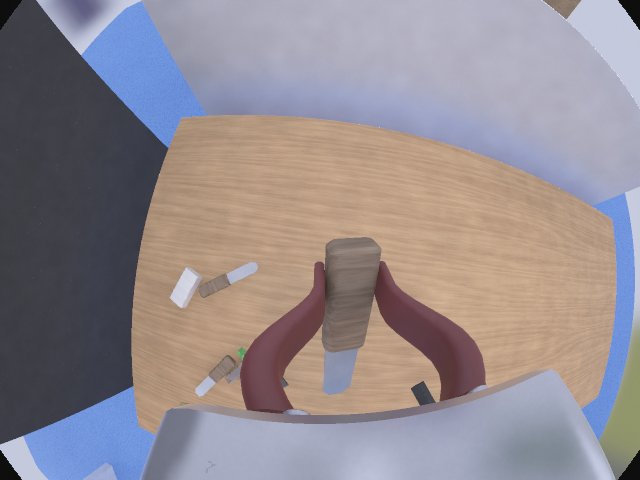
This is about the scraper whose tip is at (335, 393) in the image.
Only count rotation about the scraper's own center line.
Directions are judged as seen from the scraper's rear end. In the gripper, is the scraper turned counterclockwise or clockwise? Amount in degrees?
Counterclockwise, 12°
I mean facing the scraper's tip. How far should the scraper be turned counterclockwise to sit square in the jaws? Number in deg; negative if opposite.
12
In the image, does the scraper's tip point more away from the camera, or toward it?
Away
